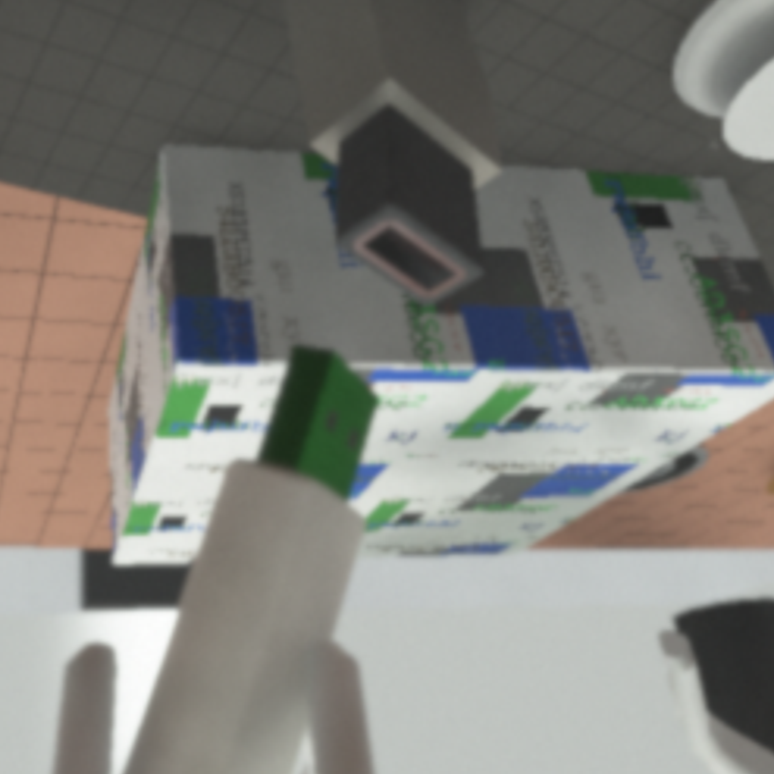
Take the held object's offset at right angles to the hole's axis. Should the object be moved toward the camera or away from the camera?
away from the camera

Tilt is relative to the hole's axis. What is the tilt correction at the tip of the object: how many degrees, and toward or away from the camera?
19° away from the camera

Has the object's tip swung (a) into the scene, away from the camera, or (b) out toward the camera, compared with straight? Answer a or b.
b

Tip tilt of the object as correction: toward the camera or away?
As correction, the tip should be tilted 19° away from the camera.

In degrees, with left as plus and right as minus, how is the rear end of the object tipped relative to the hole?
+16°

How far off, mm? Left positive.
7.6 mm

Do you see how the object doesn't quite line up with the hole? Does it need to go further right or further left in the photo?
It needs to go further right.
